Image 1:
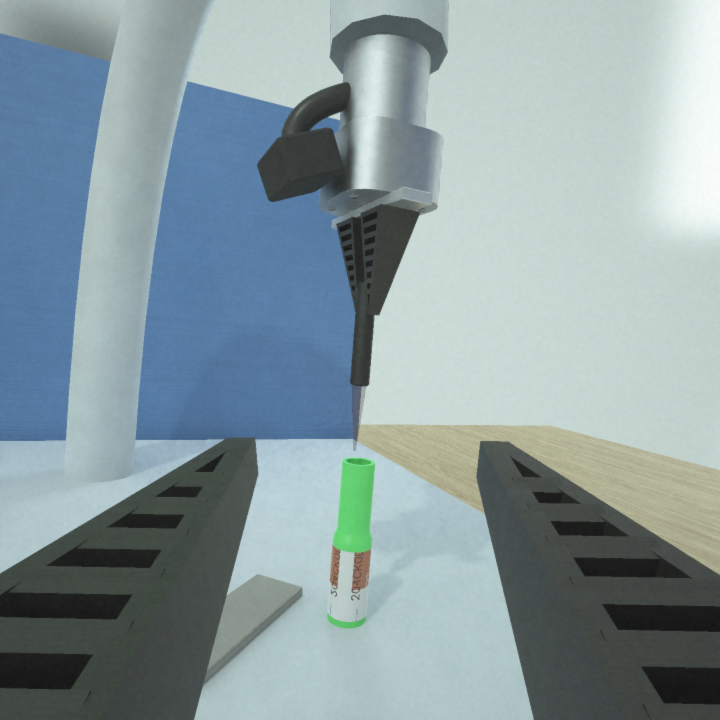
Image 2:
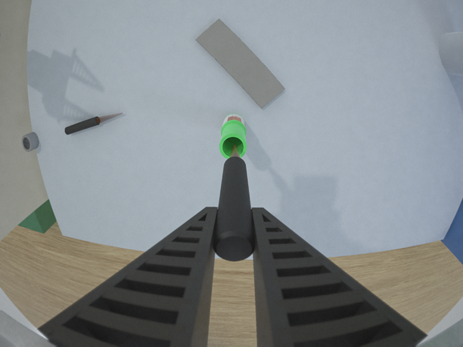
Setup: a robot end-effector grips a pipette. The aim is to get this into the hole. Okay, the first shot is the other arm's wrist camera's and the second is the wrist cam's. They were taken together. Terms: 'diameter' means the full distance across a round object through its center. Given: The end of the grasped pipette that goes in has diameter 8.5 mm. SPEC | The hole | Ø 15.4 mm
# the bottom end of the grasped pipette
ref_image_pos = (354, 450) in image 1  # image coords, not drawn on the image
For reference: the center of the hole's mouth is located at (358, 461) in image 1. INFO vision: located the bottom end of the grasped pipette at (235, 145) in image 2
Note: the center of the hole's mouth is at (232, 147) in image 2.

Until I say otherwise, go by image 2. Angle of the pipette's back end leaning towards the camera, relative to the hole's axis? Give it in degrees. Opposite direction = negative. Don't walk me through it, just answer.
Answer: 0.0
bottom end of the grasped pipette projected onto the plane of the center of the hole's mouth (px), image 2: (235, 143)
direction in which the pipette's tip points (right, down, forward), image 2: [0.02, -0.39, 0.92]
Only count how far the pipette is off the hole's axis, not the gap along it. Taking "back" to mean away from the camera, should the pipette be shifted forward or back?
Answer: back
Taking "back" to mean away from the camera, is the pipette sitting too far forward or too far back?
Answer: too far forward
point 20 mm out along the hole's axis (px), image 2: (232, 156)
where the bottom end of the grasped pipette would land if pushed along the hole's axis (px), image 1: (353, 461)
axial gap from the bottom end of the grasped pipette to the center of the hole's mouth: 6.7 mm
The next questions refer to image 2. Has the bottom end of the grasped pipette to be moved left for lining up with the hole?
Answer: yes
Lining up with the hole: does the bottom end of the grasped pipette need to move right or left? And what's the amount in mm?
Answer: left, 1.4 mm
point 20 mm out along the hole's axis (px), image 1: (361, 428)
